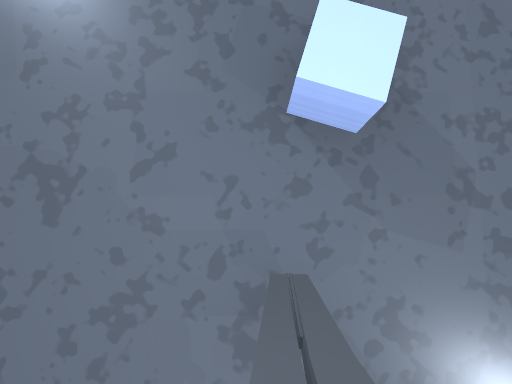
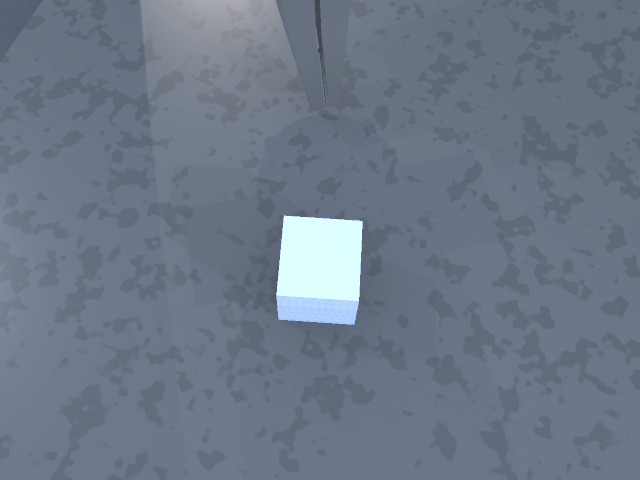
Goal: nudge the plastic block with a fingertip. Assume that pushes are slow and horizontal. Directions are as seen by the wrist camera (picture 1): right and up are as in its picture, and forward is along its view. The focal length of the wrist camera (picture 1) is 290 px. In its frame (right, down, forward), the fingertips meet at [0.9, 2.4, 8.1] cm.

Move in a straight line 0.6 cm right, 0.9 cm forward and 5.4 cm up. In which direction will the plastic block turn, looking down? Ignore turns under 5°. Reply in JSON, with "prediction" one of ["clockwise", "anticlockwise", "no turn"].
{"prediction": "clockwise"}

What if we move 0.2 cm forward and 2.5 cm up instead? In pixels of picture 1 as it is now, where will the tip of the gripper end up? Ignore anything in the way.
[287, 190]
